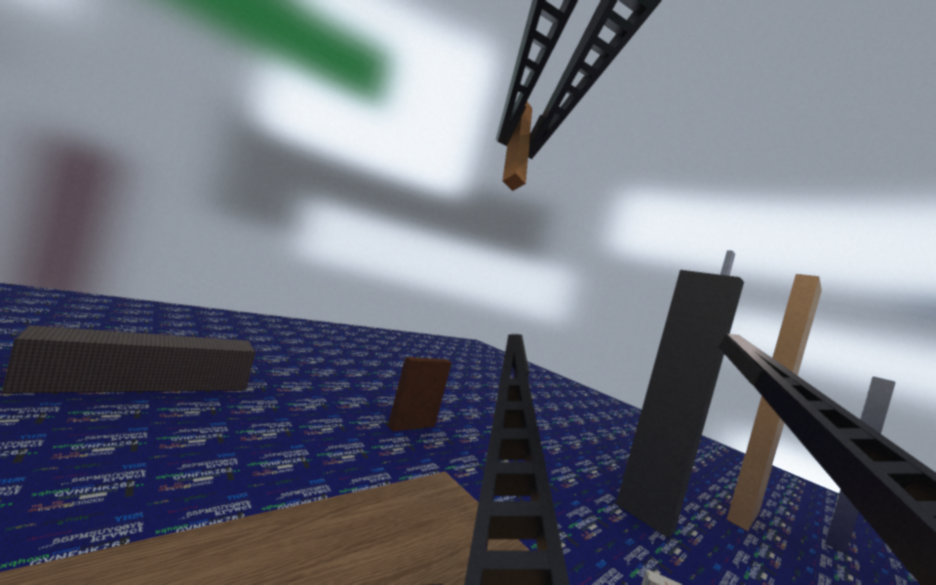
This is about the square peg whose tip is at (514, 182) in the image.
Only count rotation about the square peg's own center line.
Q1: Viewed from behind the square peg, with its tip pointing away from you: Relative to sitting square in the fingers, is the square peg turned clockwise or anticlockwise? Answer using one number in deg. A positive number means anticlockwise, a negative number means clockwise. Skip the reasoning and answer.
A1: 21.6
